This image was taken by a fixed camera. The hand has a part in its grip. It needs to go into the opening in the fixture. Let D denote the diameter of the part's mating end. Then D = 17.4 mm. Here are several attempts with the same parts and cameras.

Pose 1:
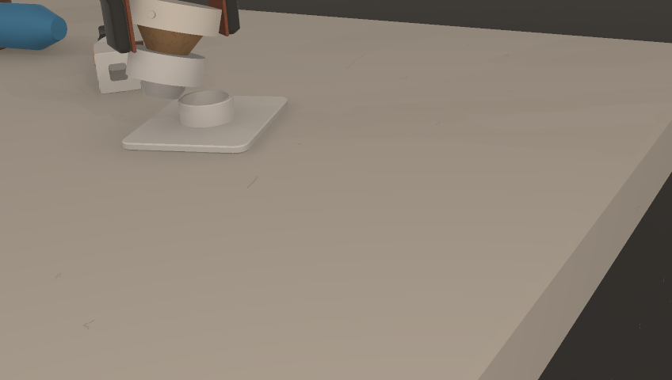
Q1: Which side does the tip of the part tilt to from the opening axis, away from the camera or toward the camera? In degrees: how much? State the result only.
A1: Toward, 8°

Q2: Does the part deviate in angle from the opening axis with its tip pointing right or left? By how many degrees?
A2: Left, 15°

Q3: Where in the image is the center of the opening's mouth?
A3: [205, 97]

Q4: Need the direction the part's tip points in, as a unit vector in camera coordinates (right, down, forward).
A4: [-0.18, 0.96, 0.22]

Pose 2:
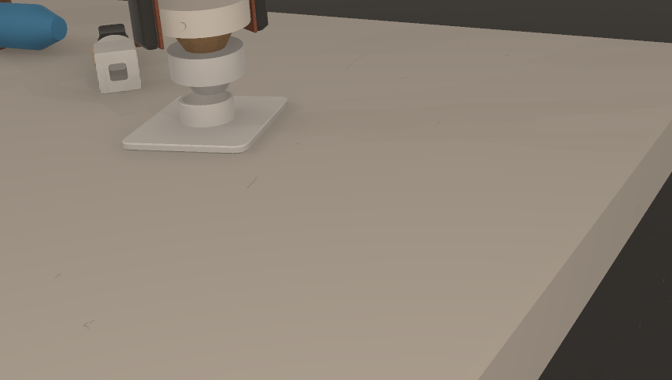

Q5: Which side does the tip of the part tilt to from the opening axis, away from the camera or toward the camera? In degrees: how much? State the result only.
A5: Away, 5°

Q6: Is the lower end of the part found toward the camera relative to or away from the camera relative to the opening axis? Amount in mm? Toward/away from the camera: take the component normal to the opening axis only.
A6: Away, 0.9 mm

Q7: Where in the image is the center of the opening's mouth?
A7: [205, 97]

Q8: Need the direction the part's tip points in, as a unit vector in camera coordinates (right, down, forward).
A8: [0.04, 0.88, 0.47]

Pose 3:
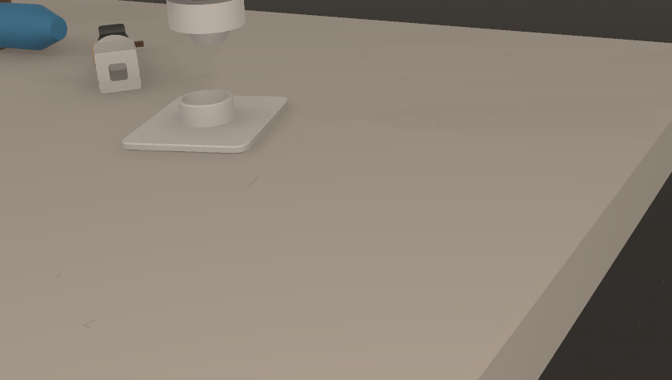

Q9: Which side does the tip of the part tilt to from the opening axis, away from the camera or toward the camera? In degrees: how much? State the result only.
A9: Away, 3°

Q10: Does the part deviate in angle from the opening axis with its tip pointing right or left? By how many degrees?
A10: Left, 1°

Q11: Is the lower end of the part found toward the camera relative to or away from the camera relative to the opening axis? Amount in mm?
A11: Away, 3.9 mm

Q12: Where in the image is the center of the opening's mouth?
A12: [205, 97]

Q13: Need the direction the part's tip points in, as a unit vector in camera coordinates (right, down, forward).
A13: [0.03, 0.90, 0.43]

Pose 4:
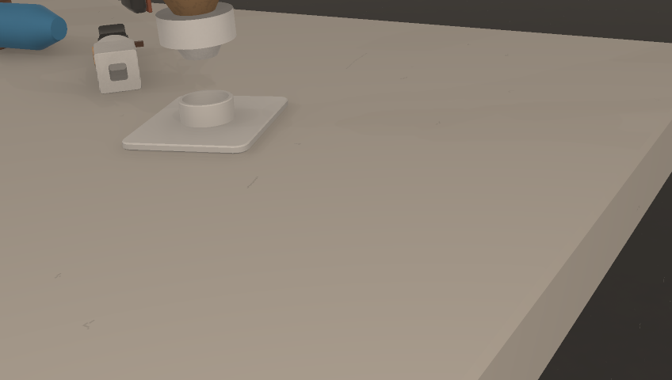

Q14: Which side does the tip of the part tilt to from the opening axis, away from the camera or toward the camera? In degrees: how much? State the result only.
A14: Away, 2°

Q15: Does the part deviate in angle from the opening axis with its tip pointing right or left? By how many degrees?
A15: Right, 1°

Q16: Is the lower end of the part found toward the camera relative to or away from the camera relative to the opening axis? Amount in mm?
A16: 0.0 mm

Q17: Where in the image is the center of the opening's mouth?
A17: [205, 97]

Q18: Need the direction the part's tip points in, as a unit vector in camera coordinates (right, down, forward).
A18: [0.07, 0.90, 0.43]

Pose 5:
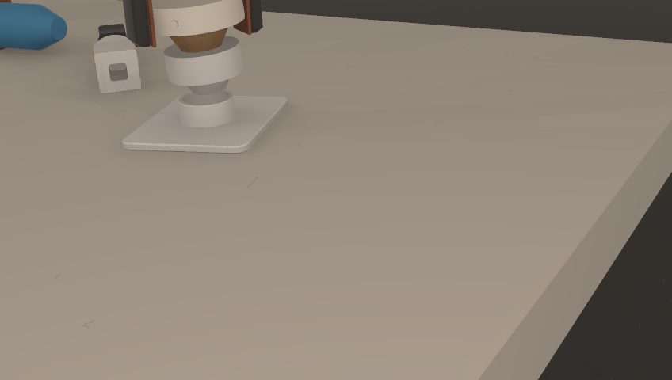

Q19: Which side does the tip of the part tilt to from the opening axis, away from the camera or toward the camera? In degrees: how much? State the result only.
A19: Away, 1°

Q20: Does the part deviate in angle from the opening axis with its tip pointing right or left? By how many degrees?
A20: Right, 3°

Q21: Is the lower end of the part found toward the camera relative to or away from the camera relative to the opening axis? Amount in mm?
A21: Away, 0.6 mm

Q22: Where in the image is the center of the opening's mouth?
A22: [205, 97]

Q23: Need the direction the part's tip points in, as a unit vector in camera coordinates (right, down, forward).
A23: [0.11, 0.90, 0.43]

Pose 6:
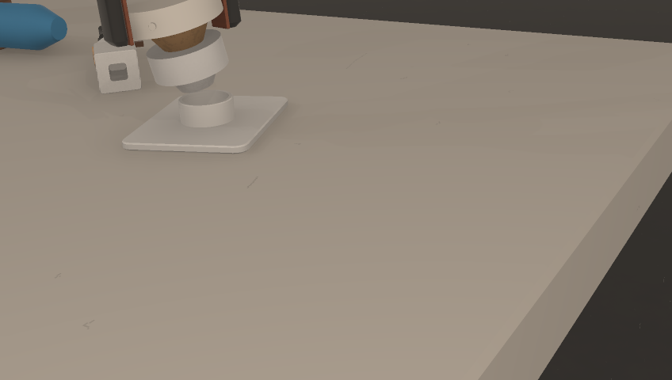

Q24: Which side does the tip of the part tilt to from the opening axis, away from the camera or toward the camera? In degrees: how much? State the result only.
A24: Away, 4°

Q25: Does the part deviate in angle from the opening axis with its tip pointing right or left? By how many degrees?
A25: Right, 11°

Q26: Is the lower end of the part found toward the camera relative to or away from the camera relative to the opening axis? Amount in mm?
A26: Toward, 2.1 mm

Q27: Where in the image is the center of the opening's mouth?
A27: [205, 97]

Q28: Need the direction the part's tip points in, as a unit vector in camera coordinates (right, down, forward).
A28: [0.22, 0.85, 0.47]

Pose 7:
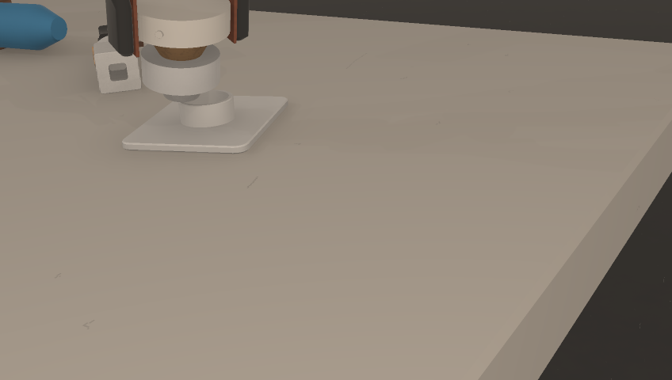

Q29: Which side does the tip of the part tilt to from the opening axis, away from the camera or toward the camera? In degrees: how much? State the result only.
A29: Away, 9°

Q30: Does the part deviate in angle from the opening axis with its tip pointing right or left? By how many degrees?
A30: Left, 6°

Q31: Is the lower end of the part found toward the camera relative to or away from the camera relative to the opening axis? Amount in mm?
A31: Toward, 5.3 mm

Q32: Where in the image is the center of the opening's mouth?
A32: [205, 97]

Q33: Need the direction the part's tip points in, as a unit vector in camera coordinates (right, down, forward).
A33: [-0.07, 0.85, 0.52]

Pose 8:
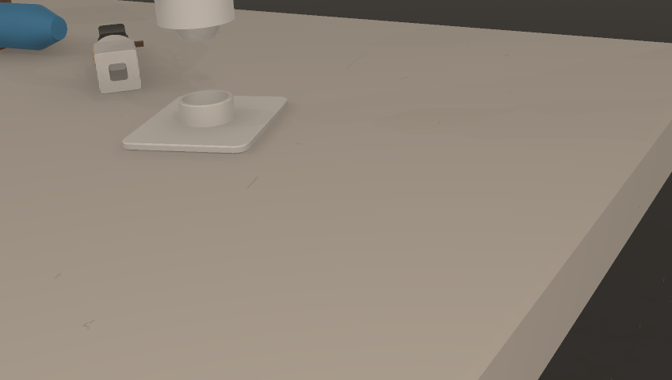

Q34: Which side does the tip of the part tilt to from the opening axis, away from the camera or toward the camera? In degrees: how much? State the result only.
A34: 0°

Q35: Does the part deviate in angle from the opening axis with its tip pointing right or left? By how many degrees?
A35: 0°

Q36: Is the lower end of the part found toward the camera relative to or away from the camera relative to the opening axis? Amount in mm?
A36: 0.0 mm

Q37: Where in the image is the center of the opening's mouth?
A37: [205, 97]

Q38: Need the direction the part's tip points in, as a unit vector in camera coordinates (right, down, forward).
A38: [0.05, 0.92, 0.40]
